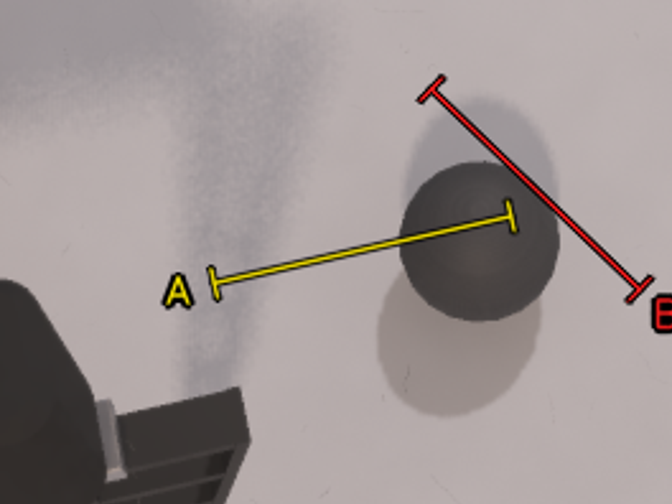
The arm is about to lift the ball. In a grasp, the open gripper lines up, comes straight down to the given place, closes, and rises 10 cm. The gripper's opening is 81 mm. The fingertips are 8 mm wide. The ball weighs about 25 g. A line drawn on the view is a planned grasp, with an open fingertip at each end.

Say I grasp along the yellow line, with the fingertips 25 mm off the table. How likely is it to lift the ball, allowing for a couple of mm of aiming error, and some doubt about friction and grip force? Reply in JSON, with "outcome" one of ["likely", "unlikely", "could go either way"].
{"outcome": "unlikely"}
